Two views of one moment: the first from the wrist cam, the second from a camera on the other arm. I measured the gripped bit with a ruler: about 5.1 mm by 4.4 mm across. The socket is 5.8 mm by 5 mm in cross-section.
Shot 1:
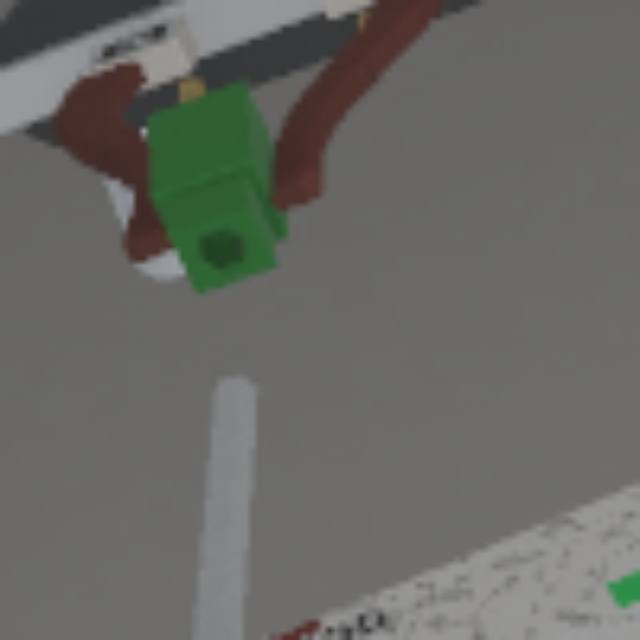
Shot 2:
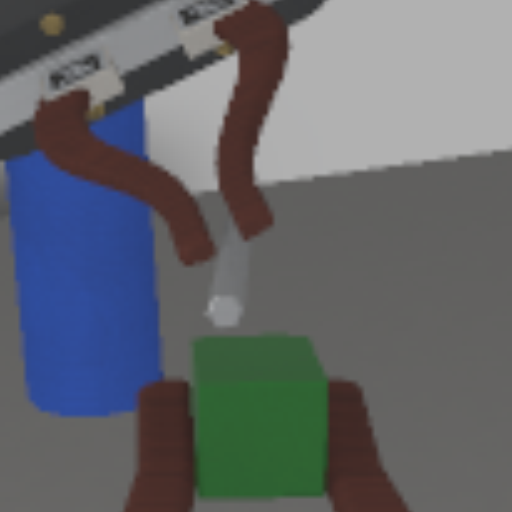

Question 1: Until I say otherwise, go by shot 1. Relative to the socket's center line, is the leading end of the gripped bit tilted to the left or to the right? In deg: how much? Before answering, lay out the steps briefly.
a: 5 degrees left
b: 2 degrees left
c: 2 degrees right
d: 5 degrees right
Leading end at (234, 392)
30 mm back along its center line: (219, 594)
If it were straight, that would be at (247, 588)
The difference has a component of 29.0 px to the left
At about 10.76 px/mm, that's 29.0 / 10.76 = 2.7 mm
Its tail end leans asin(2.7 / 30) = 5° that way, so its leading end points to the right
Answer: d
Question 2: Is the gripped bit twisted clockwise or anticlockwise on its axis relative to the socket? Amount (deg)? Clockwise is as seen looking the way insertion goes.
Hard to tell from this view: somewhere between 27 degrees clockwise and 1 degree anticlockwise. A closer look or another angle would help.
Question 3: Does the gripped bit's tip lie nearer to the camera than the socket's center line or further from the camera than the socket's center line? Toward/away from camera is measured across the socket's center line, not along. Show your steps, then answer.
Shot 1: leading end at (234, 392), socket at (222, 251)
Shot 2: leading end at (225, 312), socket at (244, 373)
Let g be the gap along the axis, d the offset away from shot 1's camera, and s the offset to the right in shot 1
s ≈ 0.3 mm
In shot 1 it looks 14.8 mm out along the axis: 0.55 g + 0.83 d = 14.8
In shot 2 it looks 8.7 mm out along the axis: 0.26 g - 0.96 d - 0.05 s = 8.7
Solving: g = 28.8 mm, d = -1.3 mm
Answer: nearer
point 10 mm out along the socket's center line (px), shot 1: (226, 300)
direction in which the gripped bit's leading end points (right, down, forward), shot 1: [0.11, -0.58, 0.81]
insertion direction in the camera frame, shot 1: [0.03, -0.55, 0.83]
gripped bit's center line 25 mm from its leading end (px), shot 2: (231, 275)
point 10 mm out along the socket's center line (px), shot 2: (238, 352)
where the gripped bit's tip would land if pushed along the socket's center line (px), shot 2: (239, 365)
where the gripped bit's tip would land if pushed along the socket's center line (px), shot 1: (224, 242)
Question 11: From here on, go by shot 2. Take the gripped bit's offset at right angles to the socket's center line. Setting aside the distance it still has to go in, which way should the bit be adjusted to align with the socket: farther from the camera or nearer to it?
Farther
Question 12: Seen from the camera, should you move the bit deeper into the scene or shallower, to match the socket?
Deeper
